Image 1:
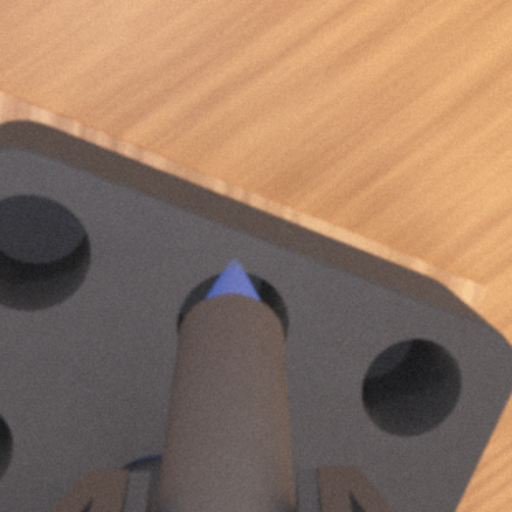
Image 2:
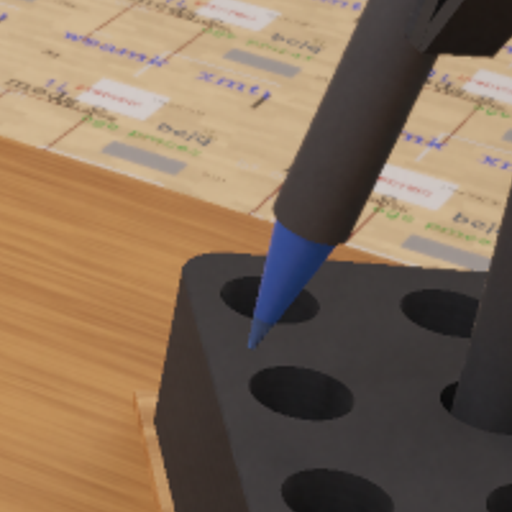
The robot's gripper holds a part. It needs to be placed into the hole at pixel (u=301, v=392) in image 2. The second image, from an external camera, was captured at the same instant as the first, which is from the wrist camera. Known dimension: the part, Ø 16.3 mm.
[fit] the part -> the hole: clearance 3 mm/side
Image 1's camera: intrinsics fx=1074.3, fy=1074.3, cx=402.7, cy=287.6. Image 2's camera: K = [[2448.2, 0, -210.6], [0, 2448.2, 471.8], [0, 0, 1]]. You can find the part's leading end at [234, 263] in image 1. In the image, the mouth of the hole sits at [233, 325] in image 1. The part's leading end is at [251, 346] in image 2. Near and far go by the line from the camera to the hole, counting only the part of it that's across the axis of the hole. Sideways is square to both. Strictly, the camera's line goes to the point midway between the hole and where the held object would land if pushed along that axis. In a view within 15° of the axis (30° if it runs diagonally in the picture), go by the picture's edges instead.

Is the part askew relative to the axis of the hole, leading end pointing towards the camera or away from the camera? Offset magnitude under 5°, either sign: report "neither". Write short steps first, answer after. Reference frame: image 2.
If it were straight, the part would be seen about 62° from end-on
It's seen about 61° from end-on
Its rear end leans 62 - 61 = 1° towards the camera, so its leading end points away from the camera
=> neither
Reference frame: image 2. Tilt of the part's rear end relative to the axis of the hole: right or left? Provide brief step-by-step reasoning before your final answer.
Leading end at [251, 346]
50 mm back along its center line: [350, 139]
If it were straight, that would be at [298, 122]
The difference has a component of 54.2 px right
At about 5.27 px/mm, that's 54.2 / 5.27 = 10.3 mm
Its rear end leans asin(10.3 / 50) = 12° that way, so its leading end points left
=> right
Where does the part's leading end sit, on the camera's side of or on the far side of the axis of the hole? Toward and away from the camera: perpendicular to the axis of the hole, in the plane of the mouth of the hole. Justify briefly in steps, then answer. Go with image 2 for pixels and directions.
Image 2: leading end at [251, 346], hole at [301, 392]
Image 1: leading end at [234, 263], hole at [233, 325]
Let g be the gap along the axis, d the offset away from image 2's camera, and s the offset to the right in image 2
s ≈ -12.0 mm
In image 2 it looks 7.1 mm out along the axis: 0.88 g + 0.48 d + 0.01 s = 7.1
In image 1 it looks -10.4 mm out along the axis: 0.33 g + 0.82 d + 0.47 s = -10.4
Solving: g = 14.6 mm, d = -11.7 mm
=> camera's side
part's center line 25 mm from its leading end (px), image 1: [232, 324]
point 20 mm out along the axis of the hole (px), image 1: [247, 358]
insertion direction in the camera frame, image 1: [-0.28, -0.27, 0.92]
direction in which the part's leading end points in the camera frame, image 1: [-0.13, -0.41, 0.90]
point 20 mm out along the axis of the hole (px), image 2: [320, 309]
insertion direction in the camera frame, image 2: [-0.08, 0.84, 0.54]
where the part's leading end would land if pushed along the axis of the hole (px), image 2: [238, 407]
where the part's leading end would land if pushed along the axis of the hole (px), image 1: [224, 244]
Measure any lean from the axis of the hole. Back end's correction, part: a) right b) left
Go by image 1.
a
